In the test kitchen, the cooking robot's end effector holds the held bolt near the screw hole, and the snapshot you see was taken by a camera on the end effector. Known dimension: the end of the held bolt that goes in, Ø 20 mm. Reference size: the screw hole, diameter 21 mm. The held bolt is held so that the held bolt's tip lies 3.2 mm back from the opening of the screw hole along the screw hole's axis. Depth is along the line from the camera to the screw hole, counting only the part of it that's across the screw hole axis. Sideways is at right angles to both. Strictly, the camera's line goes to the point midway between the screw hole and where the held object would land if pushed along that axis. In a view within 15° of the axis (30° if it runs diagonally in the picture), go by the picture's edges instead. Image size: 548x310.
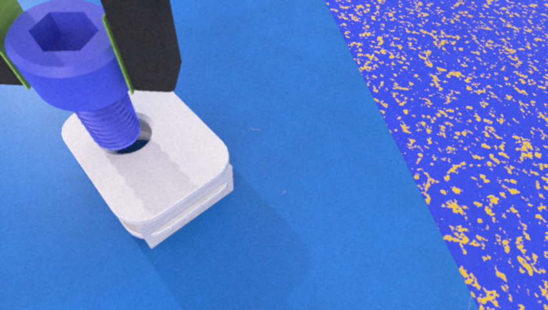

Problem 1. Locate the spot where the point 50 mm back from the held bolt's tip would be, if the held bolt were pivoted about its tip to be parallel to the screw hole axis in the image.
(64,26)

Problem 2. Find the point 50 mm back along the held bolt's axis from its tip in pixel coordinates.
(70,42)

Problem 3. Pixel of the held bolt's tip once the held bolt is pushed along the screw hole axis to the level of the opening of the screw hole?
(119,135)

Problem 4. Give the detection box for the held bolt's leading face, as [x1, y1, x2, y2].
[94, 113, 139, 149]

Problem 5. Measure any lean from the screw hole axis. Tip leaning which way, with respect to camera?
Away from the camera.

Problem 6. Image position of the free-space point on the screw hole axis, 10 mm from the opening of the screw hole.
(119,117)

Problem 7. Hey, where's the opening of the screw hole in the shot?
(126,132)

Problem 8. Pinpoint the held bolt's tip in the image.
(117,131)

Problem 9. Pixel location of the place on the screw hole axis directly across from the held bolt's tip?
(124,127)

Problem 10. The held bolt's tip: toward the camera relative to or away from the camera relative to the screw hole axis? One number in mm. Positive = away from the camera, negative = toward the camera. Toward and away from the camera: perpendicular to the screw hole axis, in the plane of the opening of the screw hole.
-0.6
